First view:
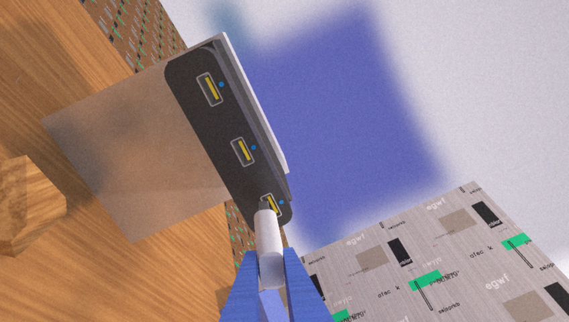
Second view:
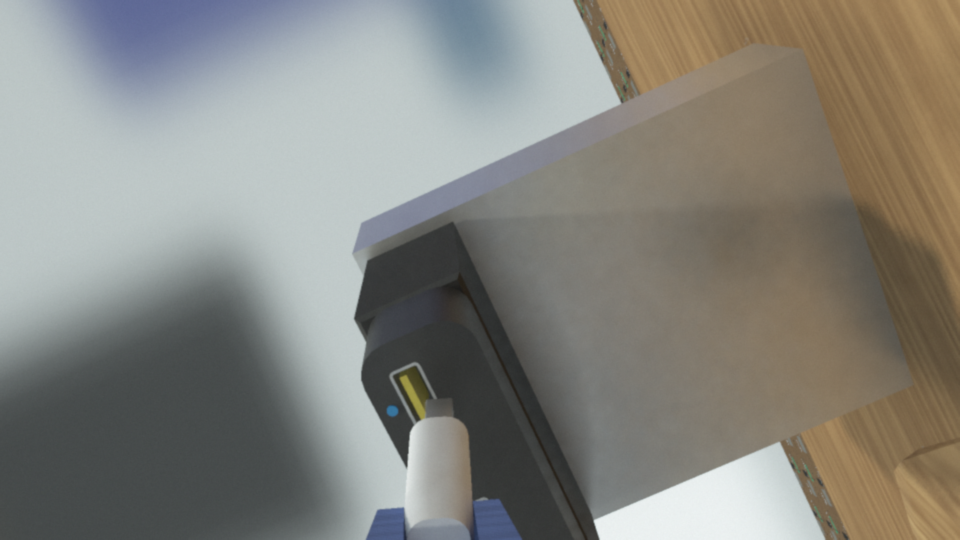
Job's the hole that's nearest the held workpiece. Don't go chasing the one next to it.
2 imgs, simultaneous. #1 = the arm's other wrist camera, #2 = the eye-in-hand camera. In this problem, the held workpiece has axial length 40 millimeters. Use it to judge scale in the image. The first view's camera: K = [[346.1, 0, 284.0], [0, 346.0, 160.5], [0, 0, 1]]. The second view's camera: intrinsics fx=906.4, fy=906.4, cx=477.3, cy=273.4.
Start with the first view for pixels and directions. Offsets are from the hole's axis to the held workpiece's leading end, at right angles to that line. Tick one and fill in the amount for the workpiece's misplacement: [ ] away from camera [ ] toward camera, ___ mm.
Toward camera, 2.1 mm
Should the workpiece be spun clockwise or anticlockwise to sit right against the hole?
anticlockwise
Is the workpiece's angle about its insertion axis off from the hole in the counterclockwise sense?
No.
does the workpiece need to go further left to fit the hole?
no
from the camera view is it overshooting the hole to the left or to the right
to the left
